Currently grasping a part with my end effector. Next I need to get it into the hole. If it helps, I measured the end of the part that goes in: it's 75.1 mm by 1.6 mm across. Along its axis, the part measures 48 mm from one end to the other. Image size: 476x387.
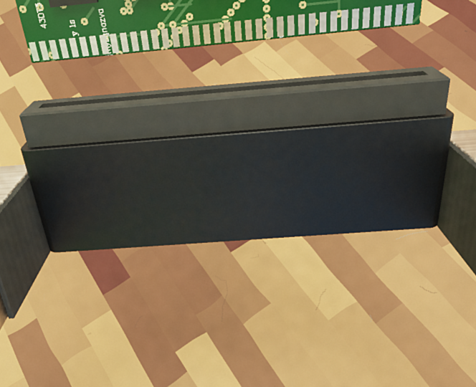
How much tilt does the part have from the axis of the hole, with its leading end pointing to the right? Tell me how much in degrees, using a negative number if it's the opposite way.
0
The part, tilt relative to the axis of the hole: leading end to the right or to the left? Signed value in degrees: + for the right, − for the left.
0
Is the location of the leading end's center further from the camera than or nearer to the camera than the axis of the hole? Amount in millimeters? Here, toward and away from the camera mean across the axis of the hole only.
2.6 mm further
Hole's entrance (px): (228, 89)
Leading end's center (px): (220, 43)
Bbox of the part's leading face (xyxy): [39, 24, 411, 62]
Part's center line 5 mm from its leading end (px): (218, 16)
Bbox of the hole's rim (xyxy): [40, 71, 426, 108]
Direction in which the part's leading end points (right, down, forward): [0.10, 0.88, 0.47]
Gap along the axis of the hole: 8.5 mm
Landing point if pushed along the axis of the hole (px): (223, 86)
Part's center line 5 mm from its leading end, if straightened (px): (218, 16)
